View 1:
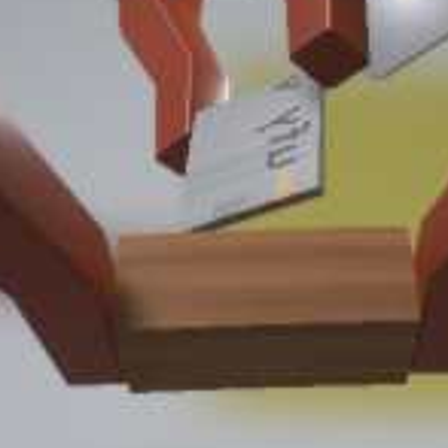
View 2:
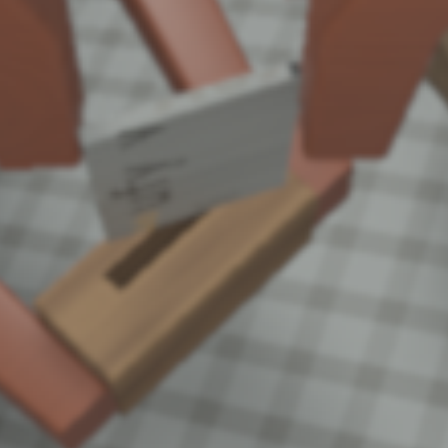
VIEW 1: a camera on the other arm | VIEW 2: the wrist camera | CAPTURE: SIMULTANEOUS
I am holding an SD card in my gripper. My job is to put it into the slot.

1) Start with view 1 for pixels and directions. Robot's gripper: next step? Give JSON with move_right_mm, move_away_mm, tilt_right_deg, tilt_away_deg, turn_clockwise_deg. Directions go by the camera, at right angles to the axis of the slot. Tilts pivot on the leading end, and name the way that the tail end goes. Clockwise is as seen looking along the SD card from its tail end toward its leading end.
{"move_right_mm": -0.5, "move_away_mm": -3.7, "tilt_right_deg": -4, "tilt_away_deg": -6, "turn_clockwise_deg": -26}
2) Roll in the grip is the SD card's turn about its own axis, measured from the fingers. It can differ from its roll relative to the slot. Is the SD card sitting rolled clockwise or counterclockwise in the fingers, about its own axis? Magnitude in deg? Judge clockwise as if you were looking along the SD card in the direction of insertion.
counterclockwise, 17°
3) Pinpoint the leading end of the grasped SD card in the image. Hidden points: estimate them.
(247, 215)
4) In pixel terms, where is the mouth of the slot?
(244, 253)
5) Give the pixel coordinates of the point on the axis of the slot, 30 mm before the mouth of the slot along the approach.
(243, 111)
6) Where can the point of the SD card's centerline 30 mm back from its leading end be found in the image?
(258, 99)
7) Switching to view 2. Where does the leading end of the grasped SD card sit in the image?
(194, 207)
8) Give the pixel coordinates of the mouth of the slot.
(179, 222)
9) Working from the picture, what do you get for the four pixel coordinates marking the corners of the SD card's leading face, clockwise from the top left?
(102, 229), (279, 171), (285, 185), (107, 244)
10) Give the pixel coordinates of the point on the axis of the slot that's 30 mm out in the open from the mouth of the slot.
(168, 107)
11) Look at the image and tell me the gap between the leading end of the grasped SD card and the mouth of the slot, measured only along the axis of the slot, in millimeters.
10 mm
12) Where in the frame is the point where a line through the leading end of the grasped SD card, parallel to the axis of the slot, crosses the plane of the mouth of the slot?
(196, 242)
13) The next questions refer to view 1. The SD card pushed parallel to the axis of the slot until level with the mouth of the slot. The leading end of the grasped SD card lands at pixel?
(248, 269)
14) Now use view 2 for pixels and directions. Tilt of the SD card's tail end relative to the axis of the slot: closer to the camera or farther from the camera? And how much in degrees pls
closer, 7°
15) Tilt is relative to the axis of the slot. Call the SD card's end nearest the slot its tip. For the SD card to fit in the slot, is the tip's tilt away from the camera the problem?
Yes
